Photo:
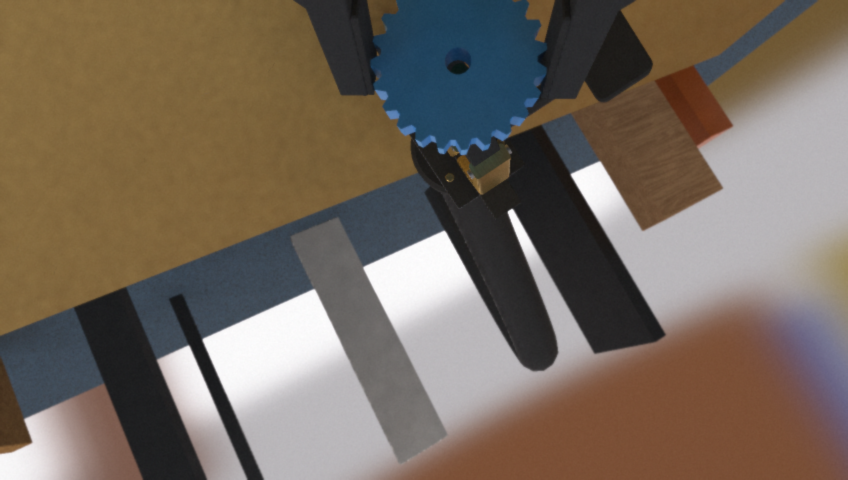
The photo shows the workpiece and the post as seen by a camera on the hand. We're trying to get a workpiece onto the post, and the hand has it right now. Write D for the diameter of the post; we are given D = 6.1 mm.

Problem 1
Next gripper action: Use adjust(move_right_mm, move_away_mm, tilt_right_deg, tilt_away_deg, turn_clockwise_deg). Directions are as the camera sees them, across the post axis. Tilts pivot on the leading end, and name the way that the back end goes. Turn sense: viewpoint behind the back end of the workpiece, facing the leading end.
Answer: adjust(0.8, 0.0, 0, 0, 0)
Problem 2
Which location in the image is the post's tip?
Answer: [460, 72]
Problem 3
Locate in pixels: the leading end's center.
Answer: [457, 72]
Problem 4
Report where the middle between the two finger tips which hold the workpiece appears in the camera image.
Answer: [457, 78]
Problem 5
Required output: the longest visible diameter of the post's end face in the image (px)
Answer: 20 px
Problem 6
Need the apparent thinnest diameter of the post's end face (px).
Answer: 19 px
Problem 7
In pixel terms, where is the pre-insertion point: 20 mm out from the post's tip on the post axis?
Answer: [461, 53]
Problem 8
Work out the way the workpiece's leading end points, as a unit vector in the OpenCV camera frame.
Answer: [0.06, -0.07, 1.00]
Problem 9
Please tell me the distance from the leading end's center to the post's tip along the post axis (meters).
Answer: 0.000 m
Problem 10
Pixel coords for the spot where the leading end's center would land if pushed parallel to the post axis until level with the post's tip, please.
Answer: [457, 72]
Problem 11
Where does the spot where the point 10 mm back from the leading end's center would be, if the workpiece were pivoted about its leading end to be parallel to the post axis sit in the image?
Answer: [458, 63]
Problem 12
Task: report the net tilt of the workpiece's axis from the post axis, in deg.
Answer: 0°
